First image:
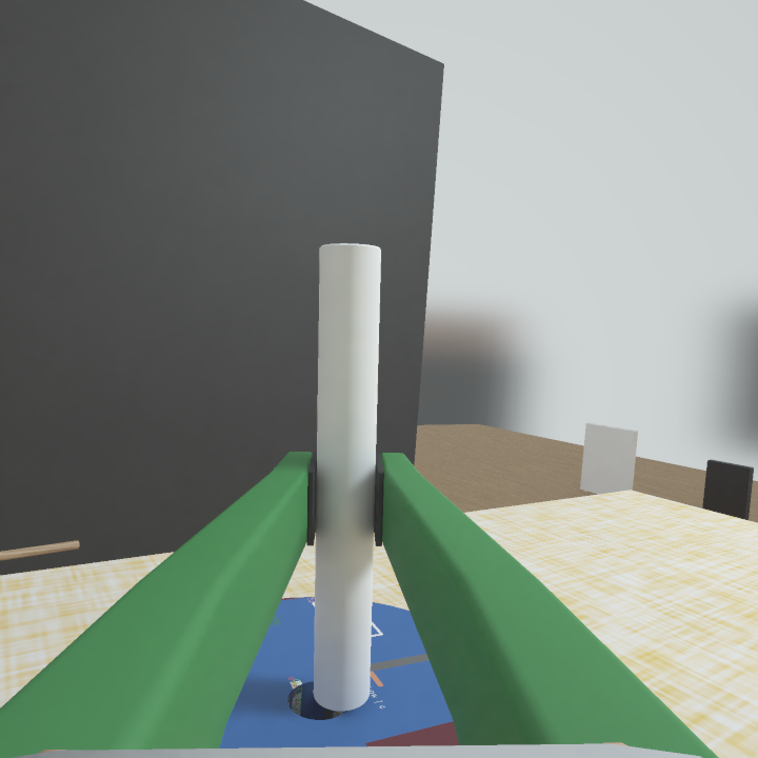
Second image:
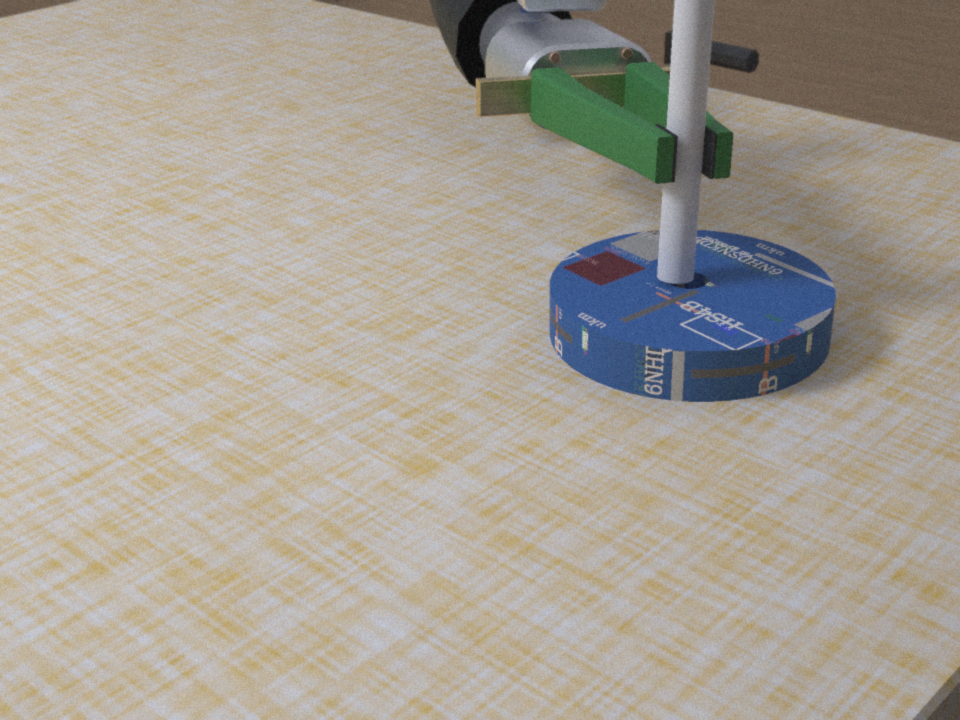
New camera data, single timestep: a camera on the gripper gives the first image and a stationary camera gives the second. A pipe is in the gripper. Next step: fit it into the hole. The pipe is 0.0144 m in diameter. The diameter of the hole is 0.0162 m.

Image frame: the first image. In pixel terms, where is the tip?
(341, 691)
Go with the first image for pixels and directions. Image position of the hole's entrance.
(319, 699)
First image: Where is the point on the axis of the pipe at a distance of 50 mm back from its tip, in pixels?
(345, 502)
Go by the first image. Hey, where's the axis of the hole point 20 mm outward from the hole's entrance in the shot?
(324, 623)
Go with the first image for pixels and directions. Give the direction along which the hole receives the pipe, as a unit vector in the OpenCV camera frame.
[-0.07, 1.00, 0.05]
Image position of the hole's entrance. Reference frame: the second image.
(687, 280)
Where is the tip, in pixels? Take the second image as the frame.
(675, 277)
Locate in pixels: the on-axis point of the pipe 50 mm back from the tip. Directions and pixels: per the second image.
(683, 154)
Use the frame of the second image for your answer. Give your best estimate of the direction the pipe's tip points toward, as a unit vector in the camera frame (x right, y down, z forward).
[0.00, 0.91, 0.42]
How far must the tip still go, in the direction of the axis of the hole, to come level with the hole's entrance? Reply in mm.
2.2 mm
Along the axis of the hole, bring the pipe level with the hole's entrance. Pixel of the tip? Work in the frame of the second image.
(675, 282)
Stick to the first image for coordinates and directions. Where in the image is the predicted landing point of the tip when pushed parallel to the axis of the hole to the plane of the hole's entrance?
(341, 700)
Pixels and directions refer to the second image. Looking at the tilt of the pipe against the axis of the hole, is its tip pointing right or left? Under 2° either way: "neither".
neither
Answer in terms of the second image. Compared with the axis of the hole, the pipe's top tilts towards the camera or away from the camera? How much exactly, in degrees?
away, 4°
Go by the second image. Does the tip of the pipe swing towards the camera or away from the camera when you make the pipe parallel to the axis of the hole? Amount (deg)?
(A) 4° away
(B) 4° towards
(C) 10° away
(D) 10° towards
A
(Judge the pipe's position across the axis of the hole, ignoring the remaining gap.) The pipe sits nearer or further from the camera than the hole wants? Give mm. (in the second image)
Nearer, 2.3 mm.
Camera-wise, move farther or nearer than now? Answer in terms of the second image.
Farther
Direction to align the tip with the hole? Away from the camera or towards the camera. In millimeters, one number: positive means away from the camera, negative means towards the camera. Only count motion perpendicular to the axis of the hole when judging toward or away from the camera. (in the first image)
-0.1
